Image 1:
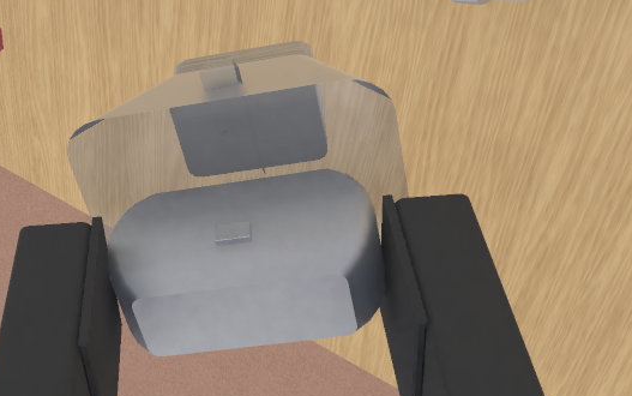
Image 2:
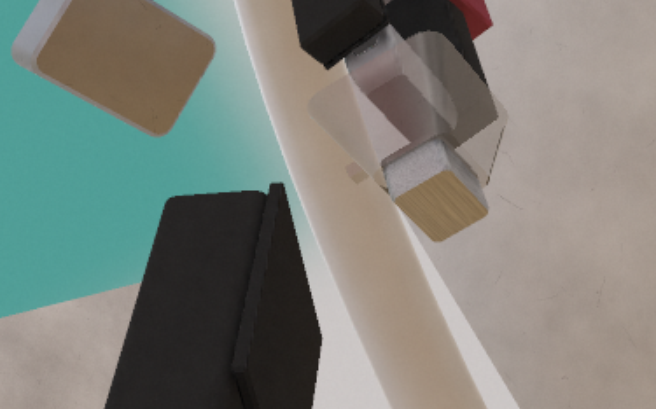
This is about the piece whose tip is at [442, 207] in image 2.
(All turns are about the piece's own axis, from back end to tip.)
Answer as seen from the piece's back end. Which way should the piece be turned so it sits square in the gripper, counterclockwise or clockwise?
Clockwise
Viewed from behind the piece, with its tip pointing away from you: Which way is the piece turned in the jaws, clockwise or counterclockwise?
Counterclockwise
